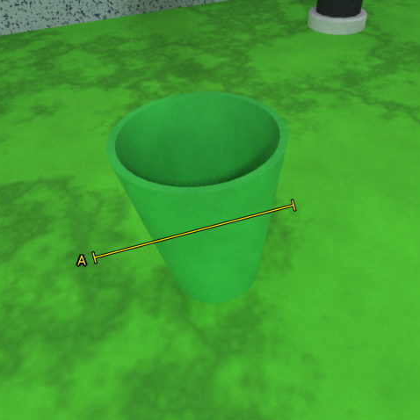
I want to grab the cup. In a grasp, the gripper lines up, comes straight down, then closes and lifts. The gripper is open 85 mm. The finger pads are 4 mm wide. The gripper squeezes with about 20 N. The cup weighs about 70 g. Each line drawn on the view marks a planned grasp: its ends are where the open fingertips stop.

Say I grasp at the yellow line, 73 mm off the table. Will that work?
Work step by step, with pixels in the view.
Open fingertips: [94, 257] and [293, 205]
Way in: clear.
The fingers overlap it by 25 mm from their tips.
They meet a corner or a slope.
That's too steep for friction to hold.
Answer: No.
